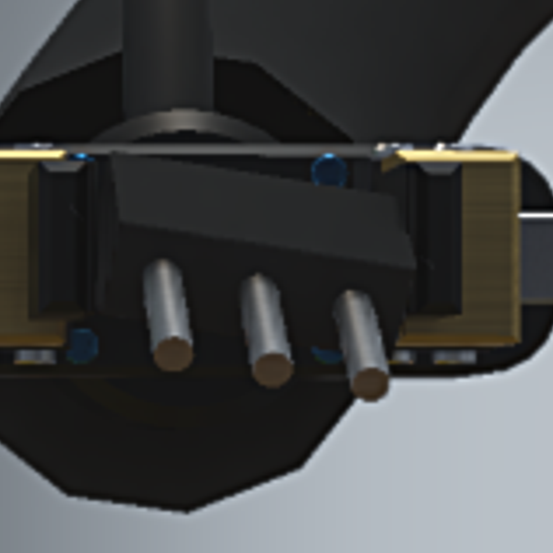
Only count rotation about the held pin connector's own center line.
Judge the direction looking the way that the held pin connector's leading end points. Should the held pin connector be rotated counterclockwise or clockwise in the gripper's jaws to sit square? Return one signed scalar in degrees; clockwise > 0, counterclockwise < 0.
9.9
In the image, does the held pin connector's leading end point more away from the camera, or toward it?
toward
